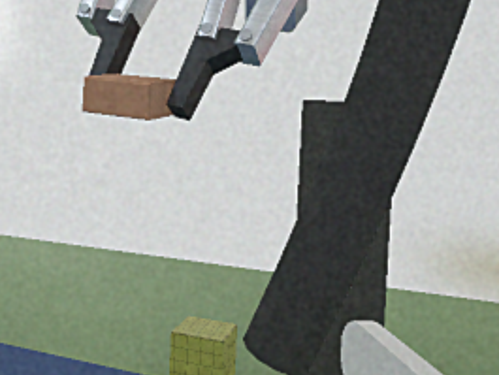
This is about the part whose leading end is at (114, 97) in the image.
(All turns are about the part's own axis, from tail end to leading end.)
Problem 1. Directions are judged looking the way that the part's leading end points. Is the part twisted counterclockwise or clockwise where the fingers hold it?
clockwise

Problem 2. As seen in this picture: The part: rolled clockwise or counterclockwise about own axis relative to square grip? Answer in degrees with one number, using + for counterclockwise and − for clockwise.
+6.0
